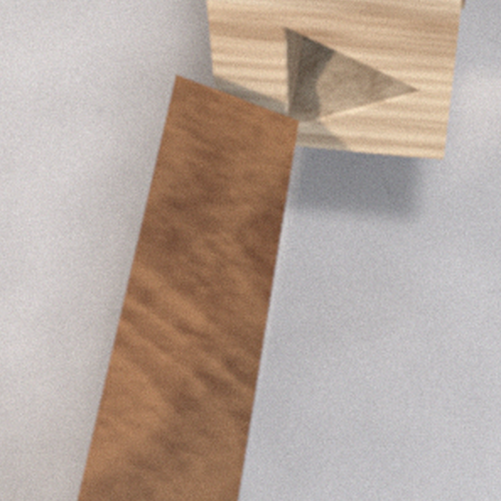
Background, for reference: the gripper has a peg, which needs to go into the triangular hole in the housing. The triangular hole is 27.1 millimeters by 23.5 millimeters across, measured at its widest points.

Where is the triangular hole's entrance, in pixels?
[331, 84]
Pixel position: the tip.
[223, 117]
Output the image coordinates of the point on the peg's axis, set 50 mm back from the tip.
[173, 369]
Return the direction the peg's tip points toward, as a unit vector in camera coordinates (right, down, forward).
[0.13, -0.80, 0.59]
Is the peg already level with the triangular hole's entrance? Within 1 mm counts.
no
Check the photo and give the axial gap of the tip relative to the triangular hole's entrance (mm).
3.7 mm
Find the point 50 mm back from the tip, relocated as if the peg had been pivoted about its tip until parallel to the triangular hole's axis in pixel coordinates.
[173, 364]
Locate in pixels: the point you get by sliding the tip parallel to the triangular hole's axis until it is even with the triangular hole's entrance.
[227, 101]
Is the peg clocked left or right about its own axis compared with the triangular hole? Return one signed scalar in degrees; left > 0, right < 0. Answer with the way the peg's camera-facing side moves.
4
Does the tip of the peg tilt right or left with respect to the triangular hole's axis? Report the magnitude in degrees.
0 degrees
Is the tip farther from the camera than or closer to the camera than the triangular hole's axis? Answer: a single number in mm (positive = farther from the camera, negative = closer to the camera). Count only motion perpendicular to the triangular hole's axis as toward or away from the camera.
9.8
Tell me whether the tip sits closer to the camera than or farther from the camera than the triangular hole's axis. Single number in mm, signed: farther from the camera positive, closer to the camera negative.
9.8
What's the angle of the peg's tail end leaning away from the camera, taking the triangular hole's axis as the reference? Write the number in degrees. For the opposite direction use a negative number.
2
